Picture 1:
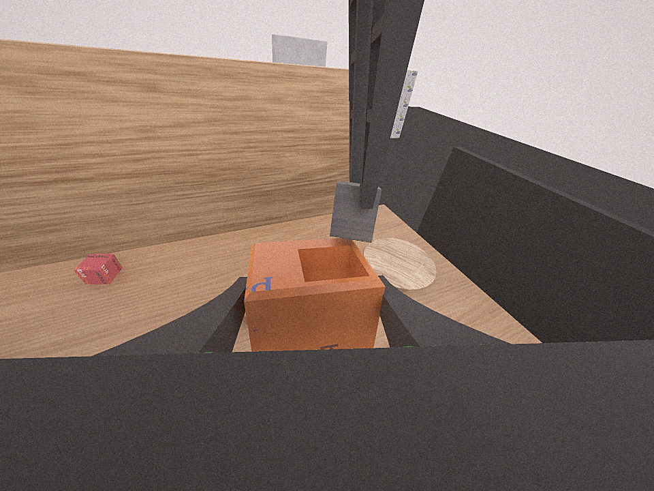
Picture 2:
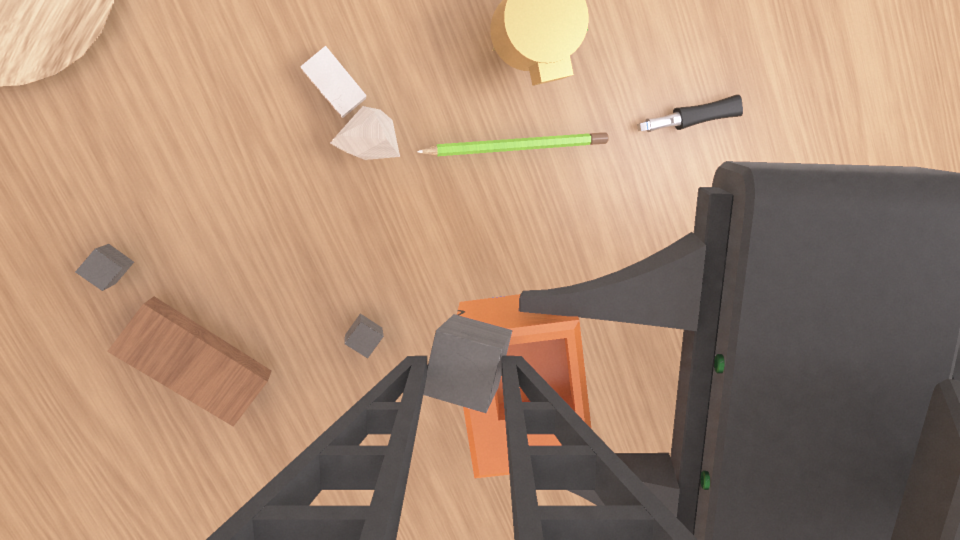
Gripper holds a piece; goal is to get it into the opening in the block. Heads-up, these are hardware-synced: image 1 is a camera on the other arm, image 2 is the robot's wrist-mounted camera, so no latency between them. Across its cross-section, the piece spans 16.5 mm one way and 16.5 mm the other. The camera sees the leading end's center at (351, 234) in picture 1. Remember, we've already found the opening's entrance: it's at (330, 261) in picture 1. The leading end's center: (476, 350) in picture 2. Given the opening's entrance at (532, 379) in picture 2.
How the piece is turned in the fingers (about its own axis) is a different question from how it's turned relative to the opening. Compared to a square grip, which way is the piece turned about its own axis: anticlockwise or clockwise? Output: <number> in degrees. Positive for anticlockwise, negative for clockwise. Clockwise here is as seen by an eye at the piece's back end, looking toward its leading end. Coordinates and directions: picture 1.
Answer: -13
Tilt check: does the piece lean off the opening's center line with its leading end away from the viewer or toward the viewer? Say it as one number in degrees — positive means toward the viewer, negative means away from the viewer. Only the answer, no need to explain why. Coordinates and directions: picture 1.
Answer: 9
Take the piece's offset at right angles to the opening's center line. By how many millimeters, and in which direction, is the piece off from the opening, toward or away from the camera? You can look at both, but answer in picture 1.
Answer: 16.9 mm away from the camera
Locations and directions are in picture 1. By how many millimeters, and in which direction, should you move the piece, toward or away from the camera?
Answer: 16.9 mm toward the camera
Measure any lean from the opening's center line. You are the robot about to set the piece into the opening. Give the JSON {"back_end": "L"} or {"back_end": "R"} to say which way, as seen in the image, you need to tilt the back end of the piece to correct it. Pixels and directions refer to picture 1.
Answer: {"back_end": "L"}
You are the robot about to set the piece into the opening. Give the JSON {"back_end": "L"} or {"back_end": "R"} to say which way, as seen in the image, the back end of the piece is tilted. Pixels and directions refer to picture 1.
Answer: {"back_end": "R"}
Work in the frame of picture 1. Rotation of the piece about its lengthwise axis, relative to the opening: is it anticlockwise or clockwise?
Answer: Clockwise
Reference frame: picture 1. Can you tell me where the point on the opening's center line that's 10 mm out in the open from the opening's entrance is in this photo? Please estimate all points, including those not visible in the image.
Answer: (332, 237)
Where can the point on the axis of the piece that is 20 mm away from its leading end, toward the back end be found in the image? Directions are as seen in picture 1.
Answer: (358, 185)
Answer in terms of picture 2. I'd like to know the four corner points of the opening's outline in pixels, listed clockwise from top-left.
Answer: (487, 347), (567, 337), (575, 411), (498, 420)
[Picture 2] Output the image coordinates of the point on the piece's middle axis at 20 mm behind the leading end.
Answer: (461, 371)
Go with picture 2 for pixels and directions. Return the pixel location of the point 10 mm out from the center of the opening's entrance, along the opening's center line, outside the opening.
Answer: (533, 394)
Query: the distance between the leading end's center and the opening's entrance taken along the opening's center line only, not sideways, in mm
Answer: 3.9 mm
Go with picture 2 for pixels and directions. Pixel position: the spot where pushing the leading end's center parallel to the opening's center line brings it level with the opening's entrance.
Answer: (476, 345)
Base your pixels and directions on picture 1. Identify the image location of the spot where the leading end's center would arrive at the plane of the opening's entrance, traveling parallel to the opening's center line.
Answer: (350, 242)
